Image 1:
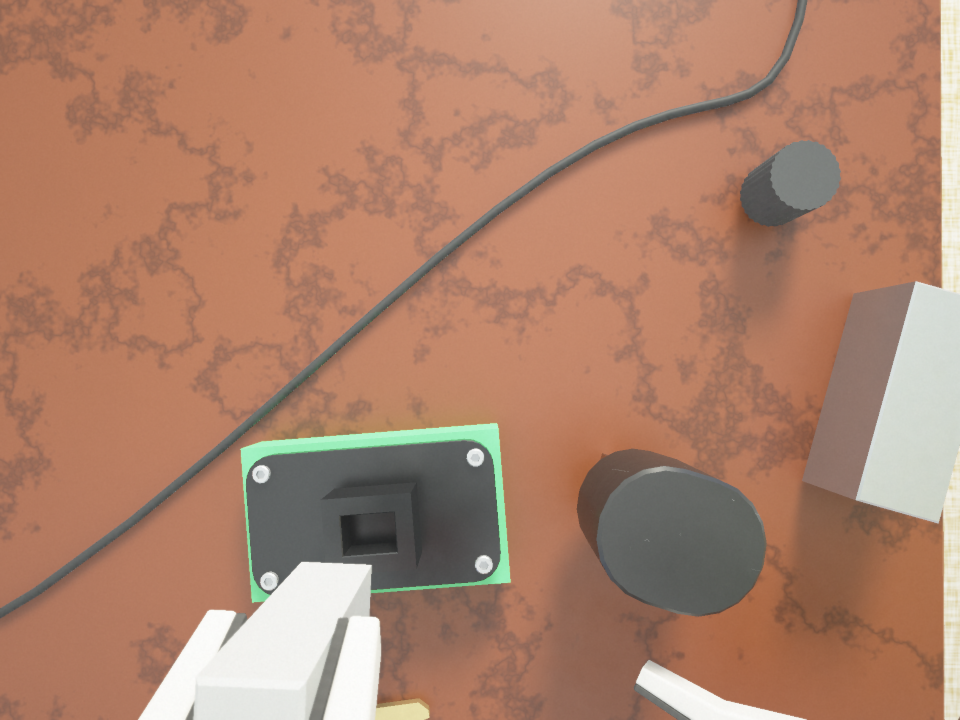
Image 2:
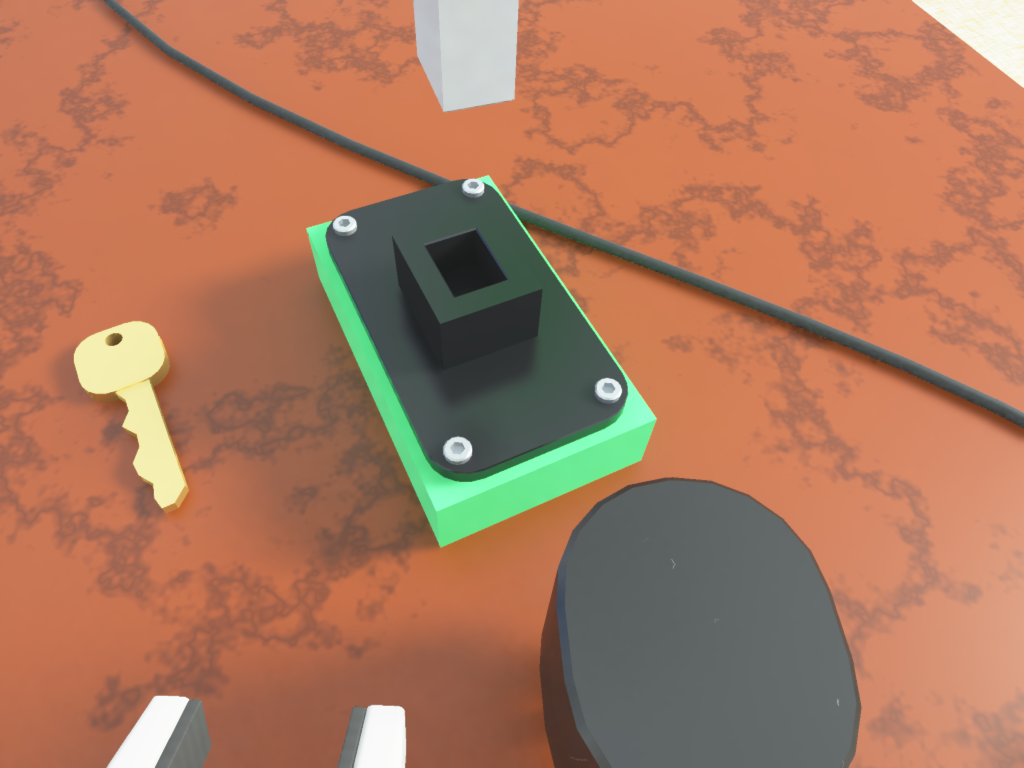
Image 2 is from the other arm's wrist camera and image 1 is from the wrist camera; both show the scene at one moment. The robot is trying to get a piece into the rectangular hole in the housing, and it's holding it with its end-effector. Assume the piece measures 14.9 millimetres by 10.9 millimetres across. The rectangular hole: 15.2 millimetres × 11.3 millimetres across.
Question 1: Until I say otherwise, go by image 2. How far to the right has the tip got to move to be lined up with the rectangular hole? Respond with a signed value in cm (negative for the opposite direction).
-0.1
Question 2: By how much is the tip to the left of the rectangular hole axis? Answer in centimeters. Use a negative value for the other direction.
-0.1
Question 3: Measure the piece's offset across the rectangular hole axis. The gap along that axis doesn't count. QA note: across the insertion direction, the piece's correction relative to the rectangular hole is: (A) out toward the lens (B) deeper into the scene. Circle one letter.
B
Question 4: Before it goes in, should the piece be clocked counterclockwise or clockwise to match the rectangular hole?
counterclockwise
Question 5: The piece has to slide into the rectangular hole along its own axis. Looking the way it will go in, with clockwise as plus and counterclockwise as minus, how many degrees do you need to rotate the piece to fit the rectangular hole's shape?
-7°
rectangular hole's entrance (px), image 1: (368, 534)
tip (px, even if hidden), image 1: (336, 587)
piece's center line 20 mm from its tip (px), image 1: (308, 630)
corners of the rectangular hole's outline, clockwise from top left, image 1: (340, 516), (393, 512), (396, 552), (343, 556)
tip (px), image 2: (464, 81)
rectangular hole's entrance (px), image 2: (465, 261)
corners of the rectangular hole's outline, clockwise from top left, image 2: (424, 244), (475, 228), (507, 278), (454, 296)
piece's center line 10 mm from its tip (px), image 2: (463, 17)
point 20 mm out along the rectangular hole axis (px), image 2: (463, 181)
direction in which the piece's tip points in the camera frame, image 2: [-0.04, 0.57, 0.82]
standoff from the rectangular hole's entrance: 4.0 cm
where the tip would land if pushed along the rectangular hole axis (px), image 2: (468, 264)
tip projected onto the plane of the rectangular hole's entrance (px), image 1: (372, 533)
